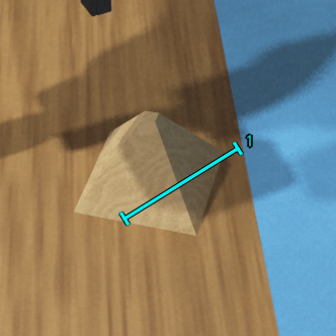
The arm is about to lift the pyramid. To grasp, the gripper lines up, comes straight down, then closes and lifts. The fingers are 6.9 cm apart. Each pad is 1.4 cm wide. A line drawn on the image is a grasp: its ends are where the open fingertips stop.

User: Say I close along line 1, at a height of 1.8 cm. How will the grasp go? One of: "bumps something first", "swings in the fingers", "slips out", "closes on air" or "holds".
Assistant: slips out
